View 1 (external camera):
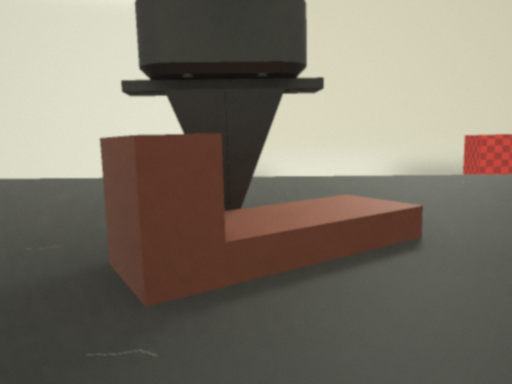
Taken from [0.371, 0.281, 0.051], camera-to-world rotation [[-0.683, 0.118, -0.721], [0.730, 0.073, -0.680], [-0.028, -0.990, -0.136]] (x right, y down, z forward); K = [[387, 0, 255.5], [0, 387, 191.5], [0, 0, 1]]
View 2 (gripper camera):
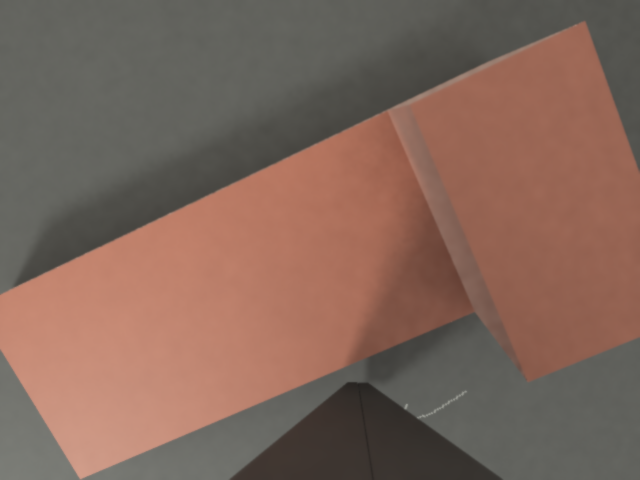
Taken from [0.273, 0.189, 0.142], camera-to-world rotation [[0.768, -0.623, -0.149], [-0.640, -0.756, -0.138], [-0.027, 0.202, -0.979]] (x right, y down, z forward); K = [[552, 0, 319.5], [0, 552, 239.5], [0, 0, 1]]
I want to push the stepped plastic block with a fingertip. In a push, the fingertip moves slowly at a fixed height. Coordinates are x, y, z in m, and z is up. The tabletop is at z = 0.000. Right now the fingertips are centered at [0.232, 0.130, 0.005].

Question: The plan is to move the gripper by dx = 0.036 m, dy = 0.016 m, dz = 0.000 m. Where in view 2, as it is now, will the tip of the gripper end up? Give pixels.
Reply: [428, 270]

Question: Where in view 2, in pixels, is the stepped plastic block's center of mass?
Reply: [343, 255]

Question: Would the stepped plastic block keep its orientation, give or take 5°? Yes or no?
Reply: No
